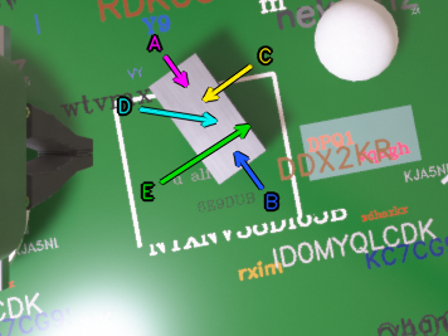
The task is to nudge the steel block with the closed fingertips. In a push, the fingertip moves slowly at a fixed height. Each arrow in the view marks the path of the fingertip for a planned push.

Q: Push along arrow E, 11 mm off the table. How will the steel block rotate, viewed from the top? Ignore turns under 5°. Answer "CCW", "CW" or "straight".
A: CCW
